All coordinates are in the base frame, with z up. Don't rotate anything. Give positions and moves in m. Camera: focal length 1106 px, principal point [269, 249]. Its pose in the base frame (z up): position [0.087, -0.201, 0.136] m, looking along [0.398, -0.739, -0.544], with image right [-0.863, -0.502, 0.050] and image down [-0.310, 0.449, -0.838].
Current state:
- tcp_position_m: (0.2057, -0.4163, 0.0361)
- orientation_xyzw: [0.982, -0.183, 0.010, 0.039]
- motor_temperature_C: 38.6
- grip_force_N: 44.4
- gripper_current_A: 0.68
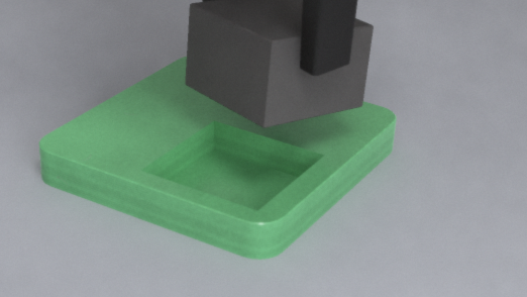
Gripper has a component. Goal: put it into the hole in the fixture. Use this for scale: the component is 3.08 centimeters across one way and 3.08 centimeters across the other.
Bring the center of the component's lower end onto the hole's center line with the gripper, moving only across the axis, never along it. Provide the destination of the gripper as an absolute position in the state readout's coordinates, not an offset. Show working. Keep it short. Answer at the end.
Now at (0.2057, -0.4163, 0.0361)
Move by (0.0005, 0.0165, 0.0000)
x: 0.2057 + 0.0005 = 0.2062
y: -0.4163 + 0.0165 = -0.3998
z: 0.0361 + 0.0000 = 0.0361
Answer: (0.2062, -0.3998, 0.0361)
